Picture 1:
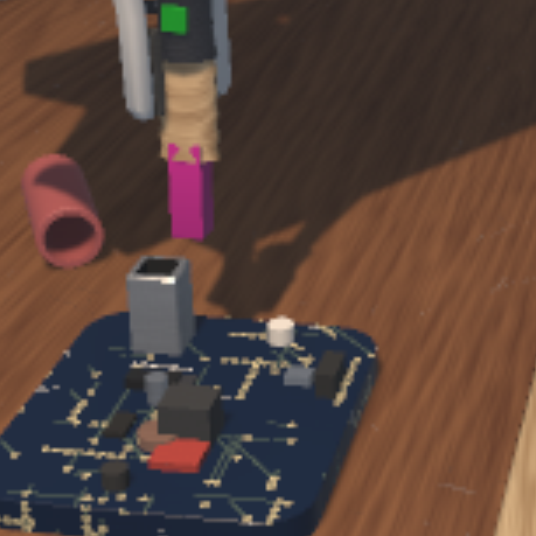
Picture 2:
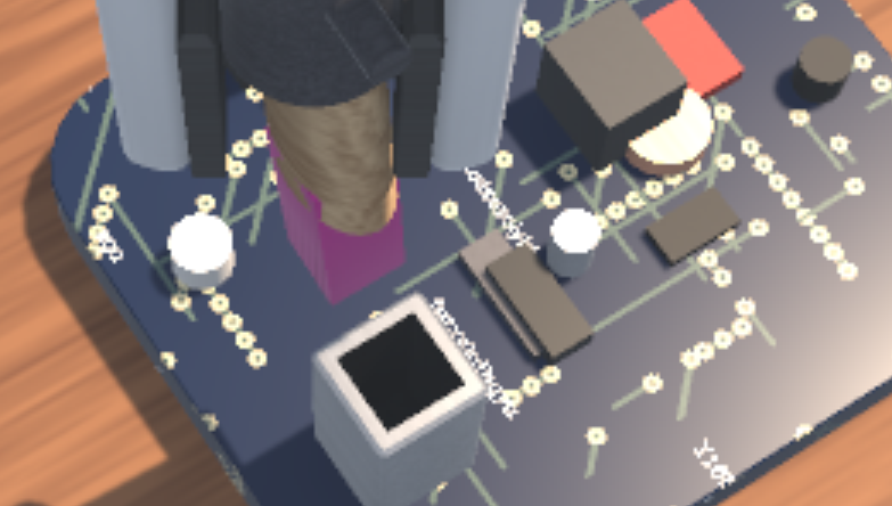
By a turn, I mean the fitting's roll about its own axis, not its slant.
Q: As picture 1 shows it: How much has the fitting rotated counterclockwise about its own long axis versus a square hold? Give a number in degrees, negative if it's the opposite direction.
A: +31
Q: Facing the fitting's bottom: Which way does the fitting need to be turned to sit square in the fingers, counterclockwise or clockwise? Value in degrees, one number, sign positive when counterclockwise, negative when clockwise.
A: +31
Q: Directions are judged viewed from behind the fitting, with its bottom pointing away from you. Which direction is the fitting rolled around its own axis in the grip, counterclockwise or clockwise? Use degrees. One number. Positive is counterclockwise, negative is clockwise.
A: +31
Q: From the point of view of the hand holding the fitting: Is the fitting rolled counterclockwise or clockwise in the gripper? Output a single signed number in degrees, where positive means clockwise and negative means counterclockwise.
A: -31
